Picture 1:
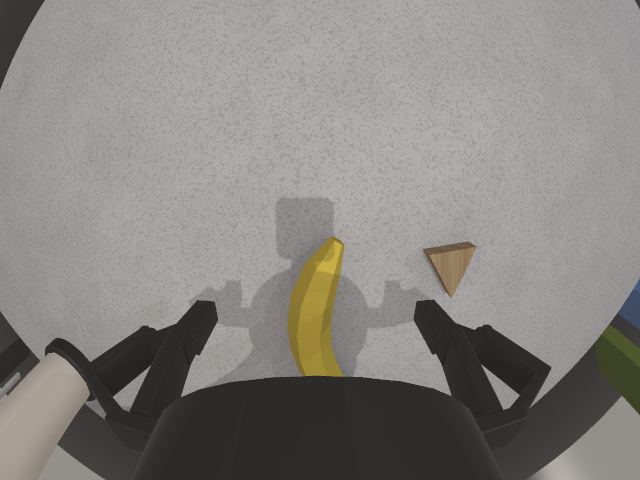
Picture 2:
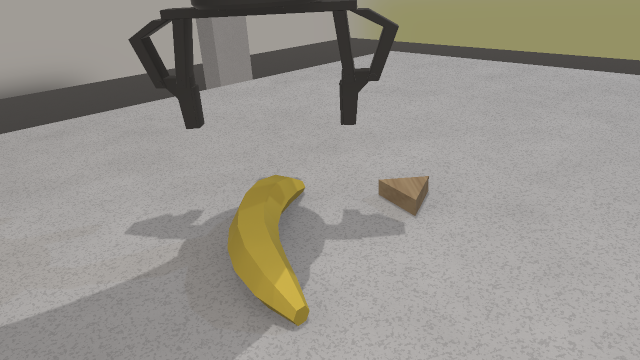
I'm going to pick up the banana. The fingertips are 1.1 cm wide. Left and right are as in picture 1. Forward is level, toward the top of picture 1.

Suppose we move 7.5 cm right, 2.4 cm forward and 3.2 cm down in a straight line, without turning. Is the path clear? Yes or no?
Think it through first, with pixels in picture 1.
Path of the gripper's tip: [315, 313] to [443, 243]
Height above the table: 6.0 cm to 2.8 cm
Nothing is in the way.
Answer: Yes
